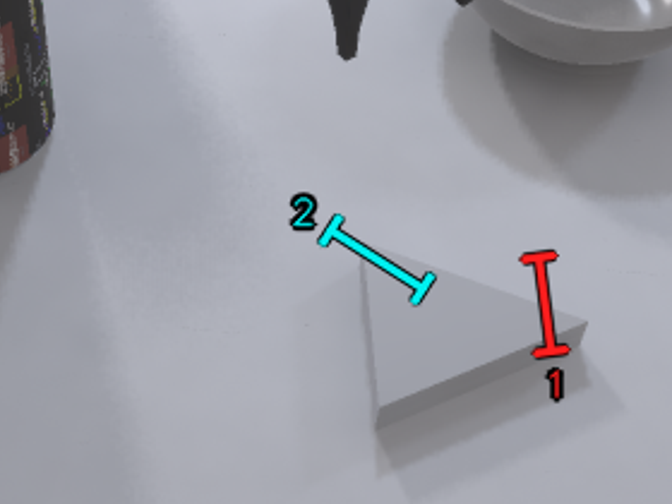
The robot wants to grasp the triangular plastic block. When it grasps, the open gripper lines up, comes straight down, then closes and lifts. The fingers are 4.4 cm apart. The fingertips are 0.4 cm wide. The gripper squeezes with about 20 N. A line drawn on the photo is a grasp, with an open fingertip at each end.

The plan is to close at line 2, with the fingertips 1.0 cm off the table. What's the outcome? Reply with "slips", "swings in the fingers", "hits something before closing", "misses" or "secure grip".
hits something before closing
